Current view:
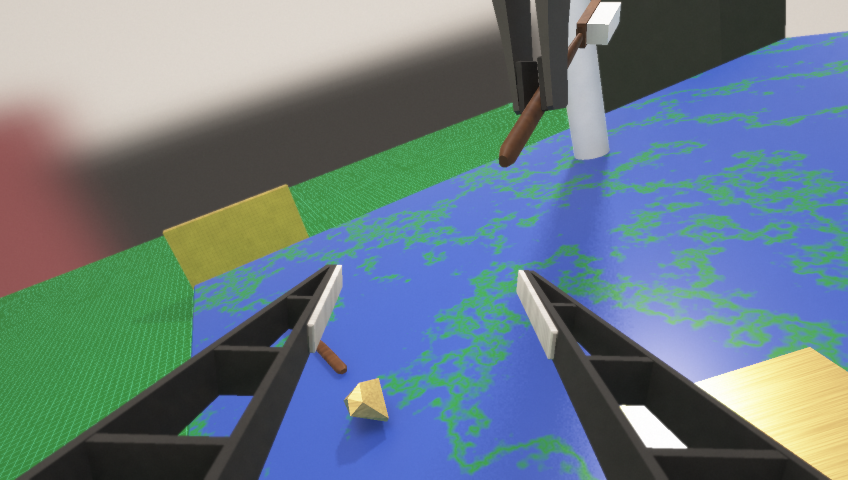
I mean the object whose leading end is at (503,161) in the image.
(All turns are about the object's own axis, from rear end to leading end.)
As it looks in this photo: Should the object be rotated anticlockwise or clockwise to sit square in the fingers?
anticlockwise
